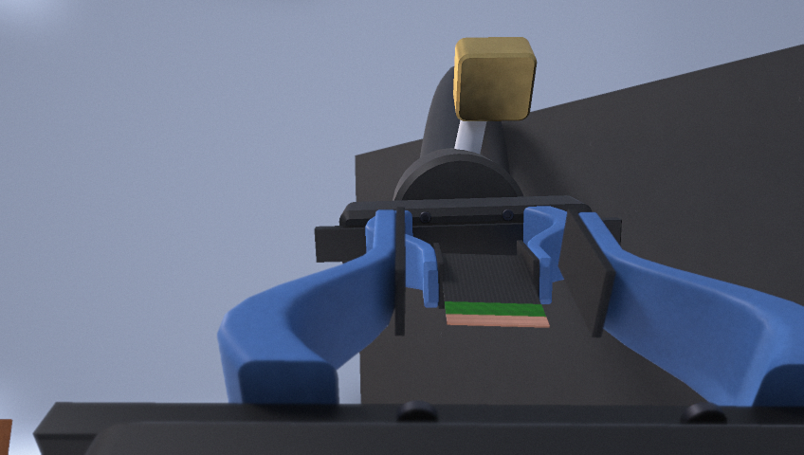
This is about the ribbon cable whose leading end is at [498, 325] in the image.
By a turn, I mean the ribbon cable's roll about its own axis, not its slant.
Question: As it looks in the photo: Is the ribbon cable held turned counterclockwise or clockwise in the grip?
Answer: clockwise
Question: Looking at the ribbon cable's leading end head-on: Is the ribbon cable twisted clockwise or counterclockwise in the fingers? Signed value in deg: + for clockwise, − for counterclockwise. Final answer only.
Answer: 4.1
